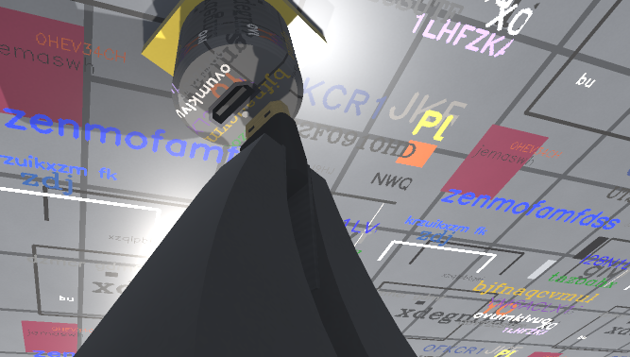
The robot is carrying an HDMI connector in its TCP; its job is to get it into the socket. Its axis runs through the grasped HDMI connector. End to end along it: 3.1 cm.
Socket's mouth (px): [231, 103]
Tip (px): [263, 117]
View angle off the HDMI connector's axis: 33°
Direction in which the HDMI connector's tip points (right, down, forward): [-0.13, -0.64, 0.76]
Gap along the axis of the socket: 1.9 mm
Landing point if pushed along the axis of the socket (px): [263, 113]
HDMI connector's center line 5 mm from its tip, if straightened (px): [265, 128]
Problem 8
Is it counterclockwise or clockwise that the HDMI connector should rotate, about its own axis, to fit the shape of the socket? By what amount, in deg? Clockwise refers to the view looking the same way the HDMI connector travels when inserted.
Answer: Counterclockwise, 1°
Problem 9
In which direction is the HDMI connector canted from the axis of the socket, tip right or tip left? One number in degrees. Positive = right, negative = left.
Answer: -2
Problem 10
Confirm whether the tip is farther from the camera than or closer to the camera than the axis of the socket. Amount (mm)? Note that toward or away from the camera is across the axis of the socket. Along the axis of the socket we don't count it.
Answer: Farther, 4.3 mm
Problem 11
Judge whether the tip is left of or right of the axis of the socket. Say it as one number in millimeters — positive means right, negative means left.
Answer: +8.5
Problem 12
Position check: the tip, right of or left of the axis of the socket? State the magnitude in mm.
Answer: Right, 8.5 mm
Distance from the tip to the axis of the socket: 9.5 mm
